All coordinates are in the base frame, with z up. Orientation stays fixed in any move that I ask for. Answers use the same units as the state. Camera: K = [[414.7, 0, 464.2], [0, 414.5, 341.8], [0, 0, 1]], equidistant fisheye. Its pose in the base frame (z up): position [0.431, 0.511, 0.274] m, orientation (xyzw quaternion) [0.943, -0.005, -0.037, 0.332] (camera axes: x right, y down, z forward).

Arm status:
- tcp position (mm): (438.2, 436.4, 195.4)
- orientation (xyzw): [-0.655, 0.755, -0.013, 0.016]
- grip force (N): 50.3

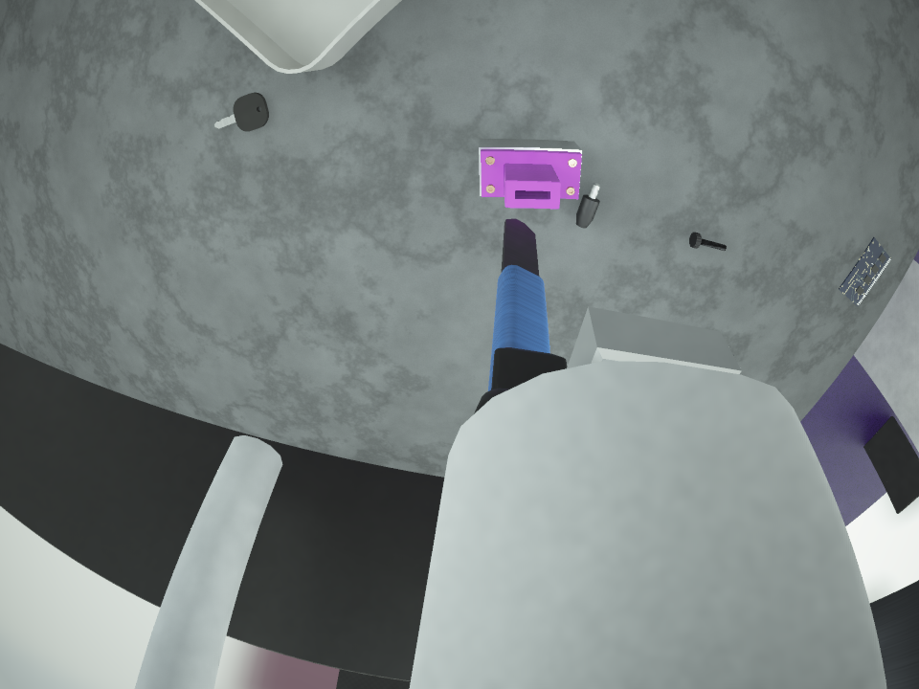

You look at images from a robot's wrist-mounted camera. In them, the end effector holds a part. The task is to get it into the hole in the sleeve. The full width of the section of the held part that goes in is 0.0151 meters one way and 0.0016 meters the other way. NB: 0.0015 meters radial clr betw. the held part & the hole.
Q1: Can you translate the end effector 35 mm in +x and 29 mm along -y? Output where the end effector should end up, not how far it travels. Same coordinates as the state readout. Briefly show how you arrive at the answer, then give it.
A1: Now at (438.2, 436.4, 195.4)
Move by (35.0, -29.0, 0.0)
x: 438.2 + 35.0 = 473.2
y: 436.4 - 29.0 = 407.4
z: 195.4 + 0.0 = 195.4
Answer: (473.2, 407.4, 195.4)
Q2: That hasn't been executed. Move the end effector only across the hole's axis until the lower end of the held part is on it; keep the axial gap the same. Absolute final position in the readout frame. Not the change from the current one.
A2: (445.7, 443.1, 195.4)
